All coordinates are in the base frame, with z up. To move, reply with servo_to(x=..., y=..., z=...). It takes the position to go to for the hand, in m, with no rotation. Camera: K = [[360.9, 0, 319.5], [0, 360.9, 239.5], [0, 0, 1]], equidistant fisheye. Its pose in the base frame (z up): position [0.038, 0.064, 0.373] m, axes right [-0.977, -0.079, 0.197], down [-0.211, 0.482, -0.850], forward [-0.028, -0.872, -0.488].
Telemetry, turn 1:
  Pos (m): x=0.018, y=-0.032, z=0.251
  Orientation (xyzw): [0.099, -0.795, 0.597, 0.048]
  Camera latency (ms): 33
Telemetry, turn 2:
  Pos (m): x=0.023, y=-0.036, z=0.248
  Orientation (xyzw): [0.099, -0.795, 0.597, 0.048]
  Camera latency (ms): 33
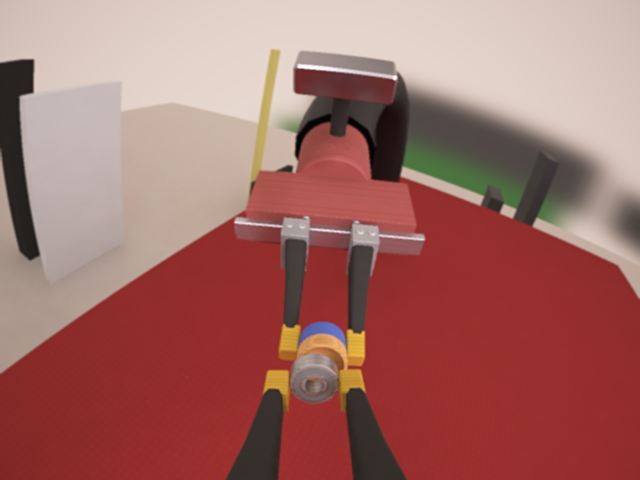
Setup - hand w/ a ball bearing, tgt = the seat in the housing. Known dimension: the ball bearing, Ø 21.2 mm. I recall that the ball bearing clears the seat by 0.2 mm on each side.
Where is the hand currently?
x=0.023, y=-0.036, z=0.248

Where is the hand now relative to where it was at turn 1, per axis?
x=0.005, y=-0.004, z=-0.003
